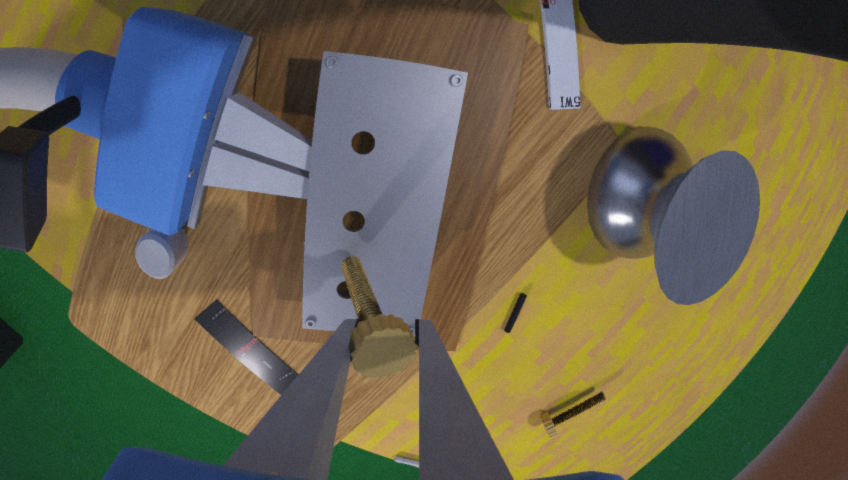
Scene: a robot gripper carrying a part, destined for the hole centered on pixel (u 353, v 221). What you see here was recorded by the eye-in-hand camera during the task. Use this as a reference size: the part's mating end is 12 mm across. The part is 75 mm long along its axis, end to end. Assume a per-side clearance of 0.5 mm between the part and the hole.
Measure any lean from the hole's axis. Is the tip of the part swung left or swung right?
It's swung left.
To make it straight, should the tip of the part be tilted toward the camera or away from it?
The tip should be tilted 3° away from the camera.
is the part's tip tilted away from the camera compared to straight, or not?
no
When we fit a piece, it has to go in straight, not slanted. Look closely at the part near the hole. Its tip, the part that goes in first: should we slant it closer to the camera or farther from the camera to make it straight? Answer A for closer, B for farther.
B
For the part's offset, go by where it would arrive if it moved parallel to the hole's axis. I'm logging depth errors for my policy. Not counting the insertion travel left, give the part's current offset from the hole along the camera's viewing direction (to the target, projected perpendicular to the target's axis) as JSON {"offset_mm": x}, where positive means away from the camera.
{"offset_mm": 22.6}
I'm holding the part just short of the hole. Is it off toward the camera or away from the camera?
It's off away from the camera.
